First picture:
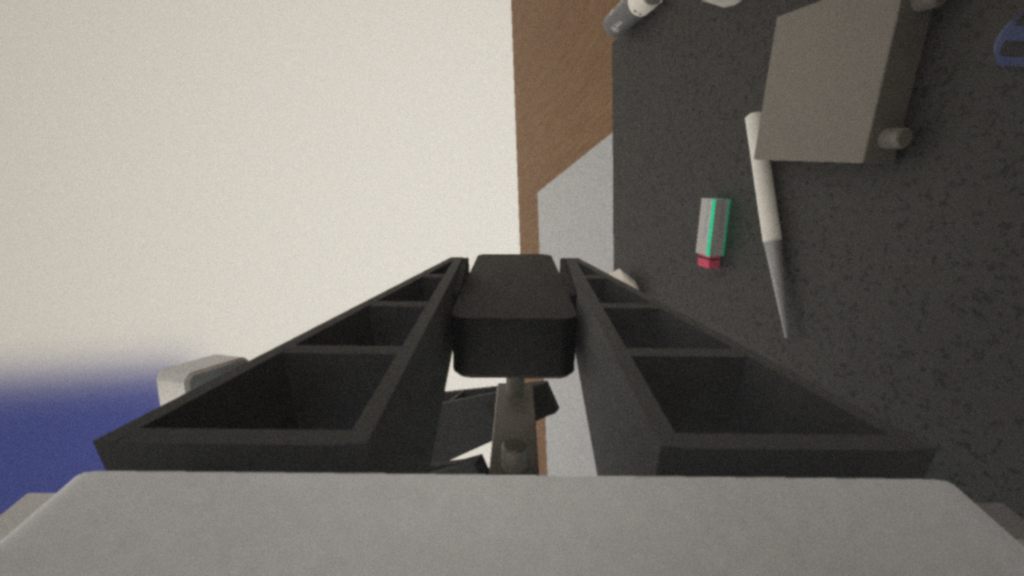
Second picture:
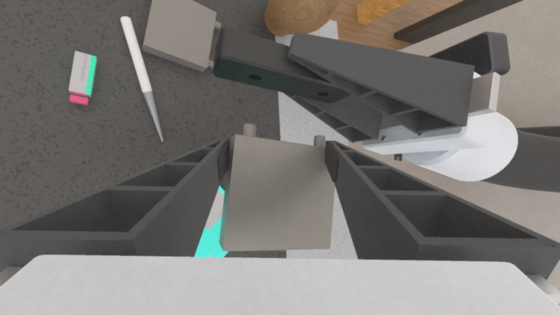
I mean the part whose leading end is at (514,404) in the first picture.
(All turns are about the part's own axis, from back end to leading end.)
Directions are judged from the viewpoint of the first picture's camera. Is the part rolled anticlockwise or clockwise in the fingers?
Anticlockwise
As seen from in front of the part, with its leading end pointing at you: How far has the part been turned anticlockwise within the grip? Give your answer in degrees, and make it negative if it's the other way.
21
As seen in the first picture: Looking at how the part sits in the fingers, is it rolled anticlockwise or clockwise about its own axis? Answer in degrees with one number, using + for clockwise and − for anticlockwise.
-21
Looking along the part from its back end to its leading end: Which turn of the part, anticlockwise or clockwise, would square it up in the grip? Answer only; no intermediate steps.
Anticlockwise
